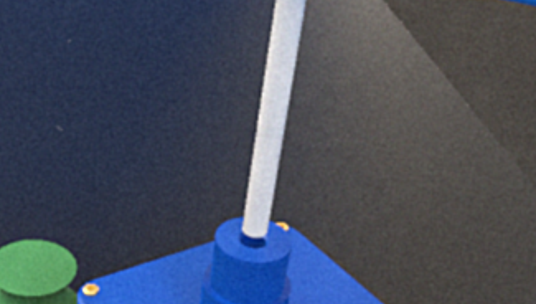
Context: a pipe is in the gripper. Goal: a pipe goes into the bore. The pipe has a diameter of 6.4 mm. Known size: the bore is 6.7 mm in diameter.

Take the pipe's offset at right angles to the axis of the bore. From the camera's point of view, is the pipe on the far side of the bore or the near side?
The near side
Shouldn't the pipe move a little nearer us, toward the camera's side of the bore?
No
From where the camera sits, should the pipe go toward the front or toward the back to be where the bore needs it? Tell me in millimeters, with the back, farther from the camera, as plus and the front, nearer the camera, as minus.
+1.5 mm
